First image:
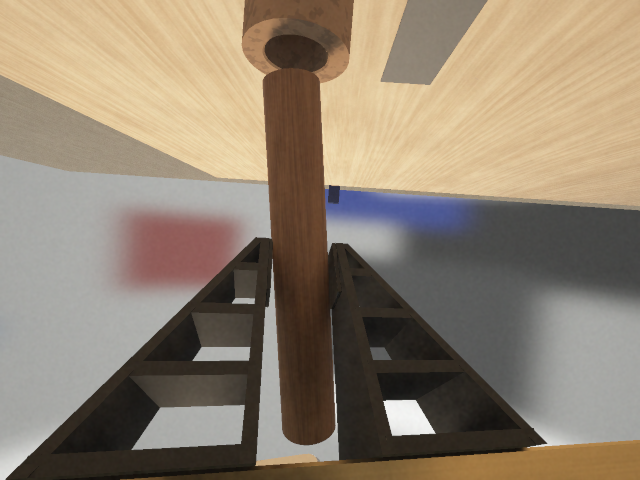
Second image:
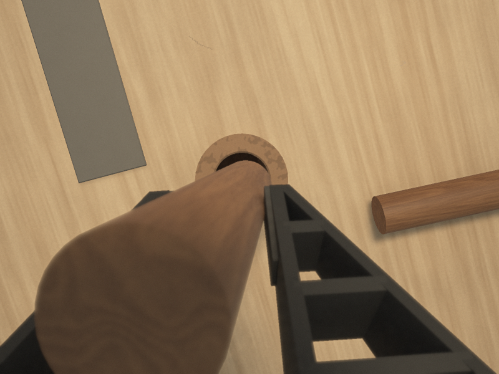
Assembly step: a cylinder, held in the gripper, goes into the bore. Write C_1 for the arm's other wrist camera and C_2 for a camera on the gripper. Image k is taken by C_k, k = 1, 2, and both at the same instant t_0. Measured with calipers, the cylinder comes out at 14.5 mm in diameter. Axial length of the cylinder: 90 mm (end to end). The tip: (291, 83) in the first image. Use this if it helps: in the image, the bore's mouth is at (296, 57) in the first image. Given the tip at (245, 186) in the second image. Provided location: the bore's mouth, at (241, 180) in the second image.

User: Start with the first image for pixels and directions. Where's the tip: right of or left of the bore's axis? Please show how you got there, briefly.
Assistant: Tip at (291, 83), bore at (296, 57)
Gap along the axis ≈ 7.3 mm
Pushed straight in, it lands at (293, 54)
Its miss has a component of 3.0 px left
Scale that way ≈ 3.96 px/mm
Offset = 3.0 / 3.96 = 0.8 mm
=> left
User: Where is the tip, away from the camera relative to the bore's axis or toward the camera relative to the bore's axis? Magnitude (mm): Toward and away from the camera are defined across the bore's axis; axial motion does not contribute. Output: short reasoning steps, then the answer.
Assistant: Tip at (291, 83), bore at (296, 57)
Gap along the axis ≈ 7.3 mm
Pushed straight in, it lands at (293, 54)
Its miss has a component of 2.5 px toward the camera
Scale that way ≈ 2.33 px/mm
Offset = 2.5 / 2.33 = 1.1 mm
=> toward, 1.1 mm
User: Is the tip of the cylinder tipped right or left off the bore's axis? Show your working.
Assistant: Tip at (291, 83)
50 mm back along its center line: (301, 278)
If it were straight, that would be at (276, 278)
The difference has a component of 24.6 px right
At about 3.85 px/mm, that's 24.6 / 3.85 = 6.4 mm
Its tail end leans asin(6.4 / 50) = 7° that way, so its tip points left
=> left
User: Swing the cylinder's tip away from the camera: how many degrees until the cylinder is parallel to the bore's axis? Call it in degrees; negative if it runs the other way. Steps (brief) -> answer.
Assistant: Tip at (291, 83)
50 mm back along its center line: (301, 278)
If it were straight, that would be at (276, 278)
The difference has a component of 0.5 px away from the camera
At about 0.63 px/mm, that's 0.5 / 0.63 = 0.8 mm
Its tail end leans asin(0.8 / 50) = 1° that way, so its tip points toward the camera
=> +1
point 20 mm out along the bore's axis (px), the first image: (290, 135)
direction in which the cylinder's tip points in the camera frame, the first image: [-0.05, -1.00, -0.06]
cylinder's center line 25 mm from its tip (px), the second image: (235, 198)
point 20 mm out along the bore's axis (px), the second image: (244, 188)
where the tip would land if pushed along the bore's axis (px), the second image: (244, 183)
